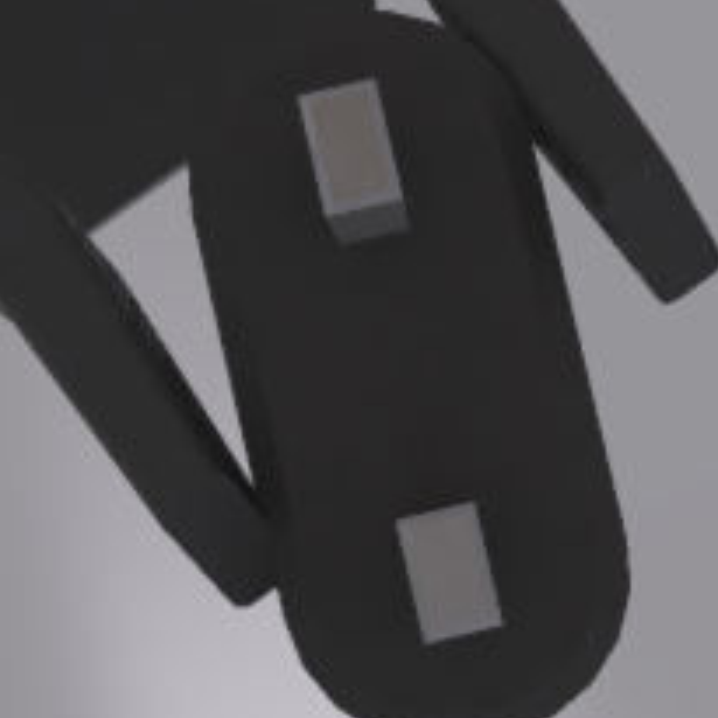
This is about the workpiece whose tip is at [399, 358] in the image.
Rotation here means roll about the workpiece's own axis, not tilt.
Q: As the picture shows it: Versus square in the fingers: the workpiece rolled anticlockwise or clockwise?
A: Clockwise
